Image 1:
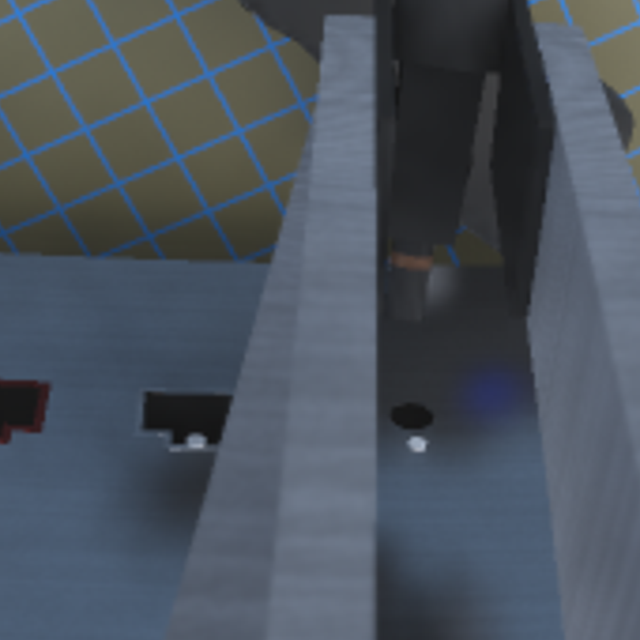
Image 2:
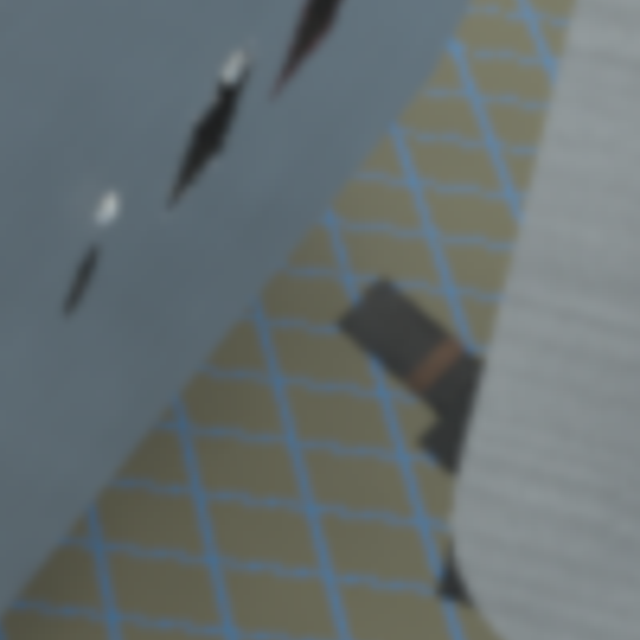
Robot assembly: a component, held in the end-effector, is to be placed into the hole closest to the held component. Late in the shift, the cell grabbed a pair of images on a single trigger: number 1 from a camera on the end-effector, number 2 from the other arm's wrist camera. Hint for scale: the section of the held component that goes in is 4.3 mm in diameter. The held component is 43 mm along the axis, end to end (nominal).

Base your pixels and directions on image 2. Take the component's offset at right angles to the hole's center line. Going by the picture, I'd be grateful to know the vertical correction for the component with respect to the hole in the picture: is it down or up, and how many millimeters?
Down, 5.1 mm

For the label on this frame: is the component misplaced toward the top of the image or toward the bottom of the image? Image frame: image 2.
Top

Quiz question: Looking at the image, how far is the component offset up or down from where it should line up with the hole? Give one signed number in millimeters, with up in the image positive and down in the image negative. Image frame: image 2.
+5.1 mm

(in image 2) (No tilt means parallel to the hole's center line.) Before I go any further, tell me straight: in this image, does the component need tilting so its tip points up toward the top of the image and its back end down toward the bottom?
No

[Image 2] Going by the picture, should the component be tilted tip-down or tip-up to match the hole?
tip-down

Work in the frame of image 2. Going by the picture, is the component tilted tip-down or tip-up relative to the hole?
tip-up
